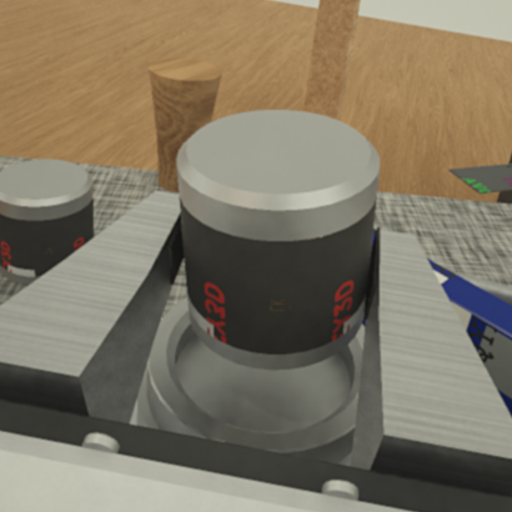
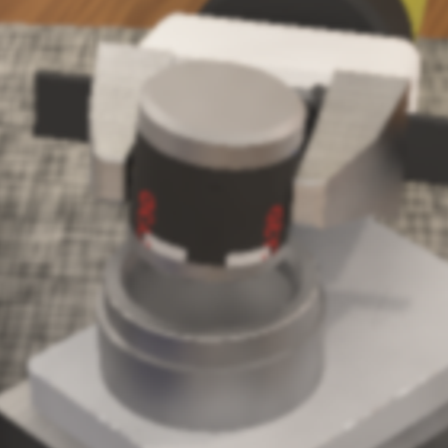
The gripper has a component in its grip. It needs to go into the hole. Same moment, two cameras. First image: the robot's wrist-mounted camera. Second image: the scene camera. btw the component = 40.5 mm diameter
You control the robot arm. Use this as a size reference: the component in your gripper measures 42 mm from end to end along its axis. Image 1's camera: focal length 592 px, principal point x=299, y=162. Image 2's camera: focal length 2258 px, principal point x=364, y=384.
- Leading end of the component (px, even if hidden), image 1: x=276, y=308
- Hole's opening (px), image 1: x=267, y=350
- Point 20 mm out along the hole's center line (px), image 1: x=276, y=281
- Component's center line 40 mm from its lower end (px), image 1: x=279, y=156
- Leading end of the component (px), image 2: x=206, y=243
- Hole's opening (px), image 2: x=211, y=273
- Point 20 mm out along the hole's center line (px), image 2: x=210, y=208
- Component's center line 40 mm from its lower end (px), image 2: x=222, y=104
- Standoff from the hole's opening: 11 mm
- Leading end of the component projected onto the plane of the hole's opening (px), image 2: x=206, y=278
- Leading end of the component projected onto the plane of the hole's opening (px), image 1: x=271, y=343

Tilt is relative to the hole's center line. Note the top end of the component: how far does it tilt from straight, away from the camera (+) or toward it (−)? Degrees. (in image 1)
-3.5°

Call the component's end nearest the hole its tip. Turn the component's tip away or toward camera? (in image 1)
toward

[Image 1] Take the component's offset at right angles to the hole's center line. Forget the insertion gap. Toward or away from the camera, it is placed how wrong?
Too far away from the camera

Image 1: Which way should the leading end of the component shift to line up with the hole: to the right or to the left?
Left

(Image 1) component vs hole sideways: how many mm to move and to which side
1 mm, left

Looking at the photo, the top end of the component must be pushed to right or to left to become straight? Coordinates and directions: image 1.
right

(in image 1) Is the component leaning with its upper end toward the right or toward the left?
Its upper end is leaning toward the left.
